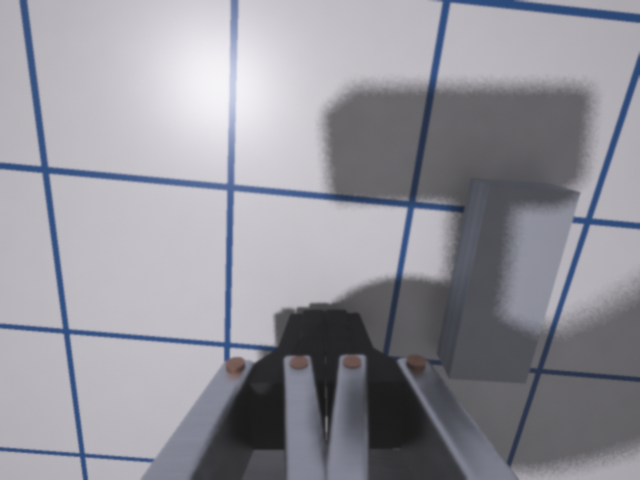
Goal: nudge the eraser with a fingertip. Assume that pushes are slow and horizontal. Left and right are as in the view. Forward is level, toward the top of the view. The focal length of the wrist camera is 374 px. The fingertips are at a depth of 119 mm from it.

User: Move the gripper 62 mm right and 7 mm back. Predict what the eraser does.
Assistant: It slides, and turns counterclockwise by about 55° (seen from above).

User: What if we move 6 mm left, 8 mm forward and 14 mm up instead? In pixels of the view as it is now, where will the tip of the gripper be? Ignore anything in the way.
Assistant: (303, 344)
